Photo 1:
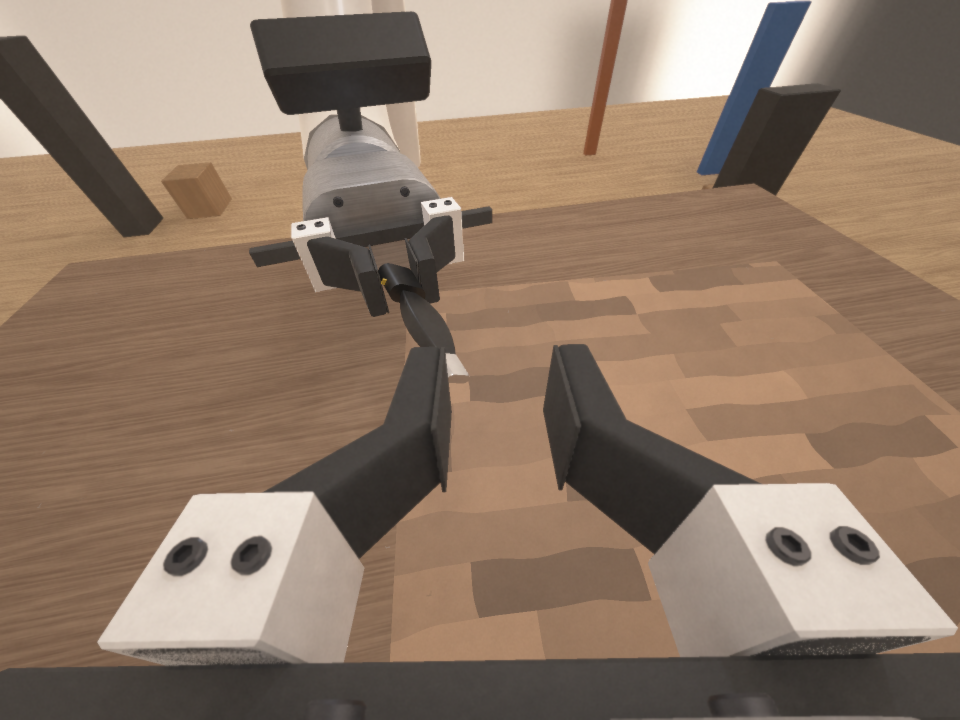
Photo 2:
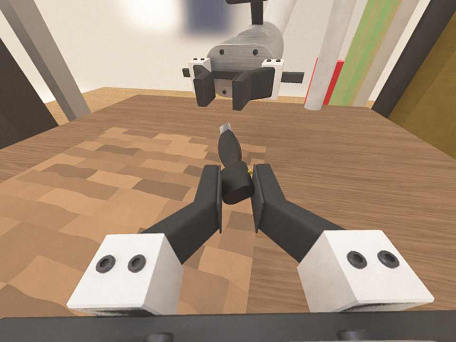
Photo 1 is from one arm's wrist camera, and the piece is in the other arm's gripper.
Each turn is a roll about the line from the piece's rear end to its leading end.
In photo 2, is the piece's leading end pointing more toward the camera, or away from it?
Away

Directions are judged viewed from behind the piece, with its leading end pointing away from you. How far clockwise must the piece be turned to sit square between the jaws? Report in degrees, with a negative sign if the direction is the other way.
31

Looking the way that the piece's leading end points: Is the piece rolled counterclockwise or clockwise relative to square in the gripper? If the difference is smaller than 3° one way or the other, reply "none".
Counterclockwise
